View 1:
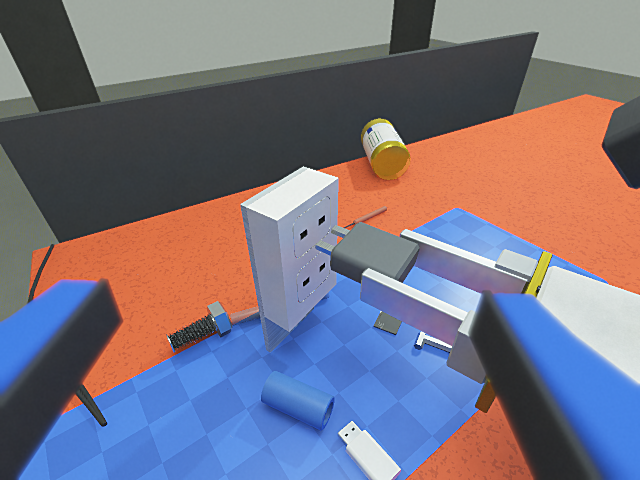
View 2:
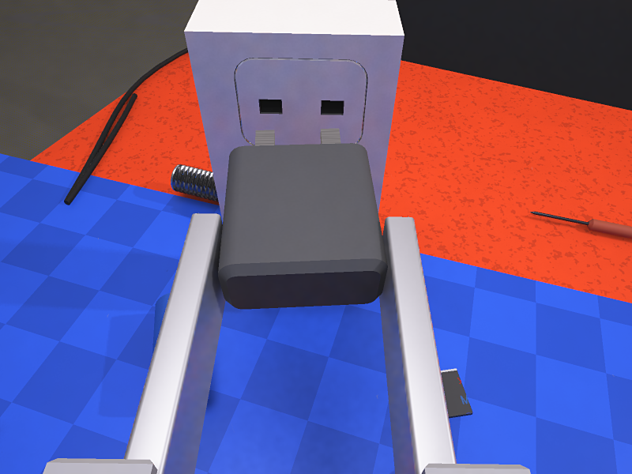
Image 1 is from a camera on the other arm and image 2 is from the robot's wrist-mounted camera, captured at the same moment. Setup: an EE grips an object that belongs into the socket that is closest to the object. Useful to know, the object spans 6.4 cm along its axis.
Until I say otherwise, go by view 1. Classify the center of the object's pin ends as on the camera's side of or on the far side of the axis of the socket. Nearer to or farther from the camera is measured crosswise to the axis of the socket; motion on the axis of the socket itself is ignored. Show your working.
View 1: tip at (325, 236), socket at (313, 227)
View 2: tip at (297, 133), socket at (301, 107)
Let g be the gap along the axis, d the offset away from view 1's camera, and s the offset downward in view 1
s ≈ 2.5 mm
In view 1 it looks 10.9 mm out along the axis: 0.86 g + 0.51 d = 10.9
In view 2 it looks -0.7 mm across the axis (right is positive): 0.79 d - 0.61 s = -0.7
Solving: g = 12.1 mm, d = 1.0 mm
Answer: far side
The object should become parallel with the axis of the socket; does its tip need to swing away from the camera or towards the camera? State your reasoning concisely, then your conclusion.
Tip at (325, 236)
50 mm back along its center line: (388, 263)
If it were straight, that would be at (386, 262)
The difference has a component of 2.2 px away from the camera
At about 0.46 px/mm, that's 2.2 / 0.46 = 4.8 mm
Its rear end leans asin(4.8 / 50) = 6° that way, so its tip points towards the camera
Answer: away
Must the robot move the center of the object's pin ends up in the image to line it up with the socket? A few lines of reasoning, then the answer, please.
Tip at (325, 236), socket at (313, 227)
Gap along the axis ≈ 12.0 mm
Pushed straight in, it lands at (312, 230)
Its miss has a component of 3.4 px down in the image
Scale that way ≈ 1.34 px/mm
Offset = 3.4 / 1.34 = 2.5 mm
Answer: yes
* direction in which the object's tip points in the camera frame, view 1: [-0.83, -0.38, 0.40]
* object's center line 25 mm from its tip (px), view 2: (299, 184)
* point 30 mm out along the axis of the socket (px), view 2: (297, 159)
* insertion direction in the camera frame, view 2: [0.01, -0.73, 0.68]
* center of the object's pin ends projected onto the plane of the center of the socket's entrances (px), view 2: (299, 113)
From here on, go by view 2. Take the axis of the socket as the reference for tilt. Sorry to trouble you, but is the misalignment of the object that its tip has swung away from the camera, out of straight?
No
